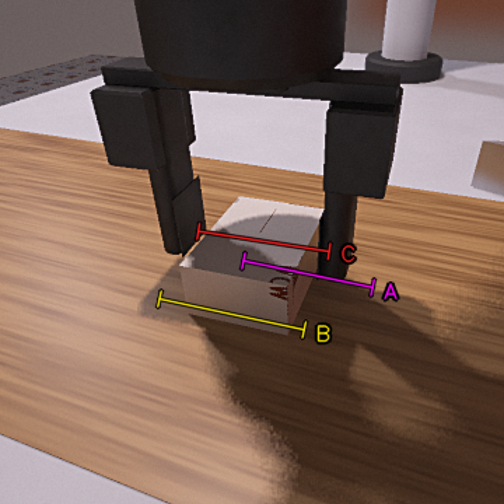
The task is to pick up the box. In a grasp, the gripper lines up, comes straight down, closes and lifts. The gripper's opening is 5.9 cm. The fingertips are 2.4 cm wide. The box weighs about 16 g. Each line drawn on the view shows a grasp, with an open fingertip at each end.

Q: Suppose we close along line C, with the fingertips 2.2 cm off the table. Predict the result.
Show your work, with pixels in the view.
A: Open fingertips: [198, 231] and [329, 251]
Way in: clear.
The fingers overlap it by 0.3 cm from their tips.
Width at the pads: 4.3 cm
Once gripped, the pads press on it head-on.
Weight: about 16 g
Center of mass: [260, 258], 0.0 cm horizontally from the middle of where it's gripped
The pads can hold that.
Answer: It's held firmly, and lifts cleanly.
